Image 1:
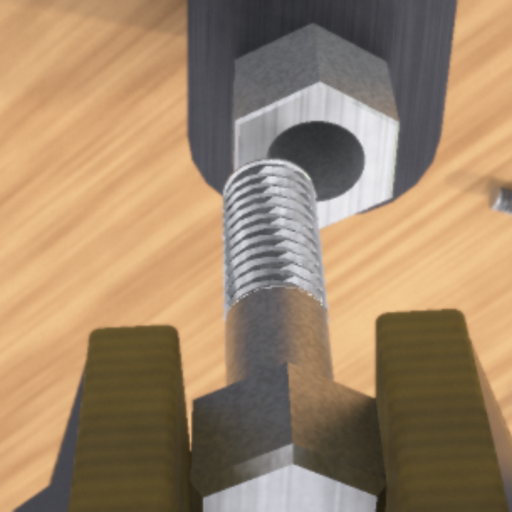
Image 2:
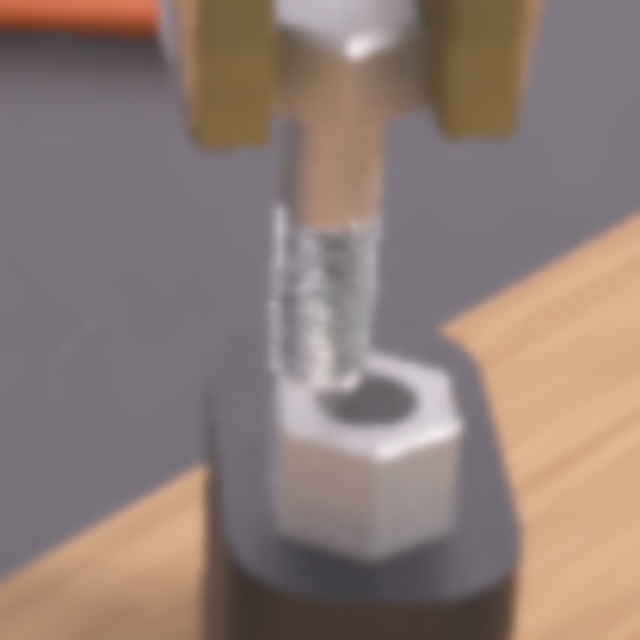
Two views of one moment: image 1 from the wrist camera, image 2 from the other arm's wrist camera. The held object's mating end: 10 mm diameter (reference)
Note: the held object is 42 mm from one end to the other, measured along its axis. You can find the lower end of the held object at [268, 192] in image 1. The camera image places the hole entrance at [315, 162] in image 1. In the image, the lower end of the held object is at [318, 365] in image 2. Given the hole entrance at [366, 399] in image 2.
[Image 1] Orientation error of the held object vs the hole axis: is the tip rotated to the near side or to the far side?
Near side
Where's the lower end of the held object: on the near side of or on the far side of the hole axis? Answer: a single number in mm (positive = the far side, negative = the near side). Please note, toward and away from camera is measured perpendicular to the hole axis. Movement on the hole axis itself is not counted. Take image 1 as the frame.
0
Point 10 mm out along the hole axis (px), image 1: [321, 219]
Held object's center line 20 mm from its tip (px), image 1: [276, 331]
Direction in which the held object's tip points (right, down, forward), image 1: [-0.03, -0.54, 0.84]
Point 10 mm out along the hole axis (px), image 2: [371, 314]
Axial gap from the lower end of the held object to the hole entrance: 5 mm
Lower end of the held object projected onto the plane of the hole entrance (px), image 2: [316, 403]
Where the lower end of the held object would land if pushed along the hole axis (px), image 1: [267, 166]
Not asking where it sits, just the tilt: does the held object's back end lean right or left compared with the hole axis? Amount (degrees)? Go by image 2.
1° right
